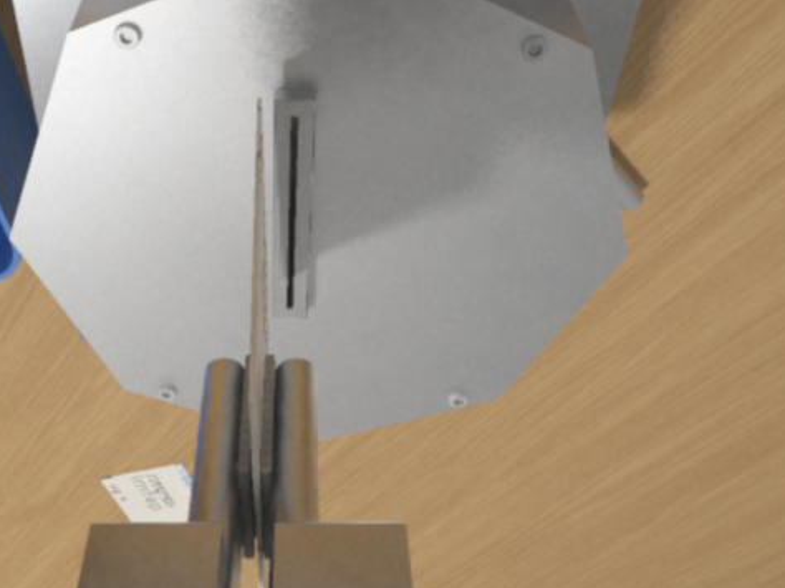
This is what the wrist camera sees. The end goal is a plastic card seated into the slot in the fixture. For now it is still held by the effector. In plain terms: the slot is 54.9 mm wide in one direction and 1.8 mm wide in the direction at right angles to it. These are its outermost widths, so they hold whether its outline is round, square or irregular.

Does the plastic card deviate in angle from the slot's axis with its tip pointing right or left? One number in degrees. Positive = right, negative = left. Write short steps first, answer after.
Tip at [263, 211]
50 mm back along its center line: [261, 366]
If it were straight, that would be at [253, 378]
The difference has a component of 7.7 px right
At about 5.58 px/mm, that's 7.7 / 5.58 = 1.4 mm
Its tail end leans asin(1.4 / 50) = 2° that way, so its tip points left
Final answer: -2
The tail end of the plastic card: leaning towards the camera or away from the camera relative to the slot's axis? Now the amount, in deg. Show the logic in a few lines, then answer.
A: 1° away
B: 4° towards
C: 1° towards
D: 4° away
If it were straight, the plastic card would be seen about 37° from end-on
It's seen about 33° from end-on
Its tail end leans 37 - 33 = 4° towards the camera, so its tip points away from the camera
Final answer: B
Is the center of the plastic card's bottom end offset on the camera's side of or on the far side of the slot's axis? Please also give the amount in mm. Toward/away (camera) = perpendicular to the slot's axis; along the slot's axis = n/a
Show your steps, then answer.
Tip at [263, 211], slot at [292, 221]
Gap along the axis ≈ 7.0 mm
Pushed straight in, it lands at [264, 192]
Its miss has a component of 27.4 px towards the camera
Scale that way ≈ 3.58 px/mm
Offset = 27.4 / 3.58 = 7.7 mm
Final answer: 7.7 mm to the camera's side
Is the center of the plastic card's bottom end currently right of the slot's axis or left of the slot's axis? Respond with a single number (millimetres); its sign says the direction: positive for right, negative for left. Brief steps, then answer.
Tip at [263, 211], slot at [292, 221]
Gap along the axis ≈ 7.0 mm
Pushed straight in, it lands at [264, 192]
Its miss has a component of 28.7 px left
Scale that way ≈ 4.4 px/mm
Offset = 28.7 / 4.4 = 6.5 mm
Final answer: -6.5
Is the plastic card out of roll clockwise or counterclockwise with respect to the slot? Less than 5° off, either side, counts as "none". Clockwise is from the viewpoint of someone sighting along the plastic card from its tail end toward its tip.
none
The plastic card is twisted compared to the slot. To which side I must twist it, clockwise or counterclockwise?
Clockwise
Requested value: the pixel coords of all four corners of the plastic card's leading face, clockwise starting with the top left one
[257, 103], [261, 103], [268, 302], [264, 302]
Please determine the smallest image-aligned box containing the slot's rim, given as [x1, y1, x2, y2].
[286, 118, 298, 307]
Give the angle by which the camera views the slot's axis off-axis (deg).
37
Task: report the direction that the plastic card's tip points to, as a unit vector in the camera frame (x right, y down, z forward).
[-0.03, -0.66, 0.75]
